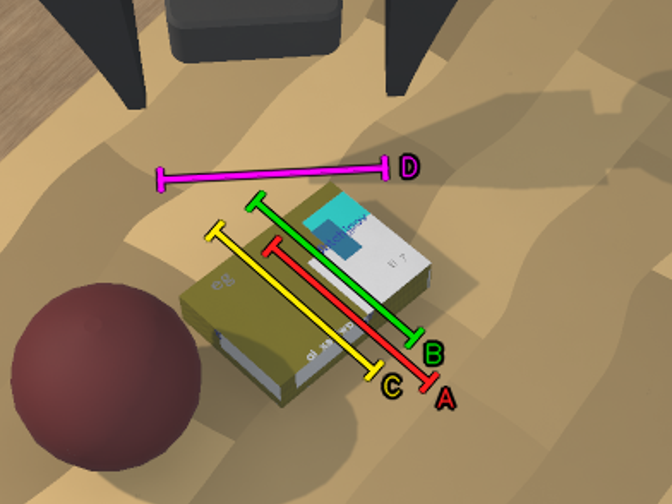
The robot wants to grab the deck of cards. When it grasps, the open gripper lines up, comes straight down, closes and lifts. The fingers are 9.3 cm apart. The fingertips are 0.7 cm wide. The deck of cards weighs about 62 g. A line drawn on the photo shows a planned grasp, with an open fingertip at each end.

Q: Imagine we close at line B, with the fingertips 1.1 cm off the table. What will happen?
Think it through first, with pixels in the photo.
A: Open fingertips: (255, 201) and (414, 338)
Way in: clear.
The fingers overlap it by 0.6 cm from their tips.
Width at the pads: 5.7 cm
Once gripped, the pads press on it head-on.
Weight: about 62 g
Center of mass: (306, 291), 1.4 cm horizontally from the middle of where it's gripped
The pads can hold that.
Answer: It's held firmly, and lifts cleanly.
